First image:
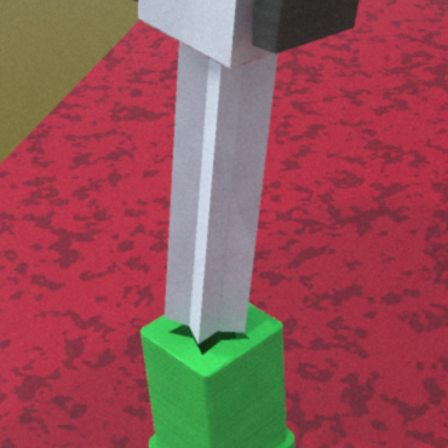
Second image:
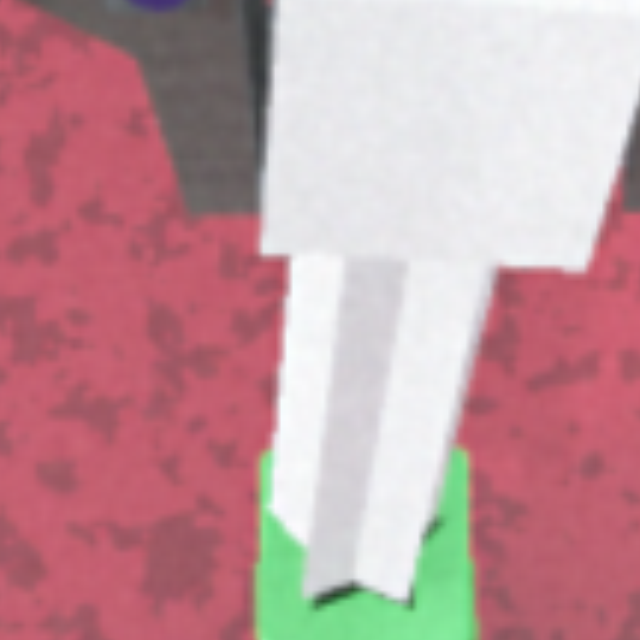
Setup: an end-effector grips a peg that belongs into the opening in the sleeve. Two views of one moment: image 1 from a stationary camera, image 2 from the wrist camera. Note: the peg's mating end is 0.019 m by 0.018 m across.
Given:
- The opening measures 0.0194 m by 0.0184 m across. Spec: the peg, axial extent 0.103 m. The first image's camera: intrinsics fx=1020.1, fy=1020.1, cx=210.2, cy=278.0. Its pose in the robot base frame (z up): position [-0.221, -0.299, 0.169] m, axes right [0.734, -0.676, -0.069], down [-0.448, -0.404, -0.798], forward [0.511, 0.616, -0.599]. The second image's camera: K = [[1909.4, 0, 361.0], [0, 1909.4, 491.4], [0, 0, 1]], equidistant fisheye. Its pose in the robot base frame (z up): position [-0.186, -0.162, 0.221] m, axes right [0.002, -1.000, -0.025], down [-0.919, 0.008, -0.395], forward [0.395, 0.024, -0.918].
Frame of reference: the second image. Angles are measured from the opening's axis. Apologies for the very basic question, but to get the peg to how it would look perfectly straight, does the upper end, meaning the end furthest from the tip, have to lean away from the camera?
No

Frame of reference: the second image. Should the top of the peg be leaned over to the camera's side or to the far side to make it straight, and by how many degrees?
To the camera's side, 4.8 degrees.

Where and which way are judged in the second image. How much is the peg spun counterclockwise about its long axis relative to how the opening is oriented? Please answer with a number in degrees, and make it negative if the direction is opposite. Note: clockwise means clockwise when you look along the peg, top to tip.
0.0

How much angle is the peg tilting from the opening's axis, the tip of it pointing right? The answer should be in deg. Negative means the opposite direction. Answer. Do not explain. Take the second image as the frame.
-6.4

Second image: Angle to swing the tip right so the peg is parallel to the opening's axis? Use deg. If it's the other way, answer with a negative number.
6.4

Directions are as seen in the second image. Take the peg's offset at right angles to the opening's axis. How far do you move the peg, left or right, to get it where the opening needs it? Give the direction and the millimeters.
1 mm right

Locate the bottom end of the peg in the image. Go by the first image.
[207, 316]

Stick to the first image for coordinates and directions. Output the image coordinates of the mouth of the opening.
[211, 326]

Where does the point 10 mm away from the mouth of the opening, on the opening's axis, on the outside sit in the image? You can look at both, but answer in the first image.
[208, 293]

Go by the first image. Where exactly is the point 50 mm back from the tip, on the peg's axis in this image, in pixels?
[223, 127]

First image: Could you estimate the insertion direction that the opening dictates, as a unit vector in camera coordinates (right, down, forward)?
[0.07, 0.80, 0.60]

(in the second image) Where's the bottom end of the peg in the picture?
[353, 536]

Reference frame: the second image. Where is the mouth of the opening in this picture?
[363, 544]

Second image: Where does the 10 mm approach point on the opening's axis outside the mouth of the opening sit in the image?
[361, 511]

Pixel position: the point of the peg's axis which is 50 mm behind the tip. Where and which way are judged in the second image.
[395, 287]

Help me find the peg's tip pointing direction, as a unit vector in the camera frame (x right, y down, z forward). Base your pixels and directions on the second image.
[-0.08, 0.47, 0.88]

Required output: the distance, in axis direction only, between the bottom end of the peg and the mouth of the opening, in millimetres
2 mm

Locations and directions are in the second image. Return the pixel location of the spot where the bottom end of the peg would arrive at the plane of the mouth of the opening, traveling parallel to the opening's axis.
[354, 544]

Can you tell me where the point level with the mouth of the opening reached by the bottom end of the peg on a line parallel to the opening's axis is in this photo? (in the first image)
[207, 324]
